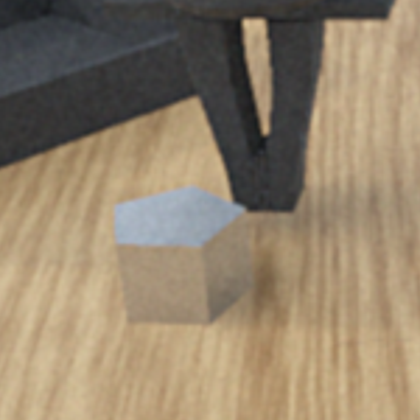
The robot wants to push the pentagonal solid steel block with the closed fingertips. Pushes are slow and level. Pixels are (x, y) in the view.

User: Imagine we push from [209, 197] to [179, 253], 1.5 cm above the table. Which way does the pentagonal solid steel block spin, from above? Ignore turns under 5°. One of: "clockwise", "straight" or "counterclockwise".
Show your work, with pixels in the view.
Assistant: In the view, it goes mostly down.
The center of mass is at [178, 256].
The push's line passes through the center of mass.
Pushing down, through the center of mass, slides it with almost no turn.
Answer: straight
